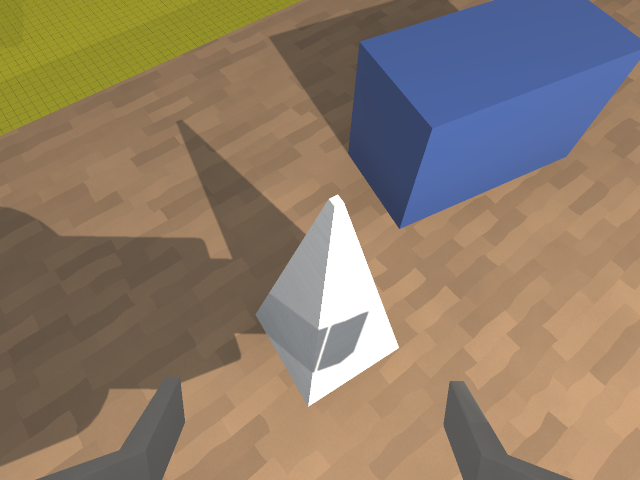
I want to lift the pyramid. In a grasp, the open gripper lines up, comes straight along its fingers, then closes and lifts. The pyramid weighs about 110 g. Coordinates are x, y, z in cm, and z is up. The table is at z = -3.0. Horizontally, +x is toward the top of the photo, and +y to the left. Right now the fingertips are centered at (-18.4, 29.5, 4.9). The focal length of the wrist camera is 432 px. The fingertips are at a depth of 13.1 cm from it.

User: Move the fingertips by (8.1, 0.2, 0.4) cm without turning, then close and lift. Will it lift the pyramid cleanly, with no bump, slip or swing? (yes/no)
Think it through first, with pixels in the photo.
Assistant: Open fingertips: (208, 180) and (413, 184)
Their height above the table: 8.3 cm
Way in: clear.
The fingers overlap it by 4.8 cm from their tips.
They only catch its edge, so the first finger pushes it aside.
Answer: no

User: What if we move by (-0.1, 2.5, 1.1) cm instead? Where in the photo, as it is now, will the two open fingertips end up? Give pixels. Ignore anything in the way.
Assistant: (83, 398) and (369, 401)

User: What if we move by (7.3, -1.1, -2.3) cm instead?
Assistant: (249, 234) and (433, 237)

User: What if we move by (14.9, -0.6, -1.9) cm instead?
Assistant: (250, 102) and (406, 104)
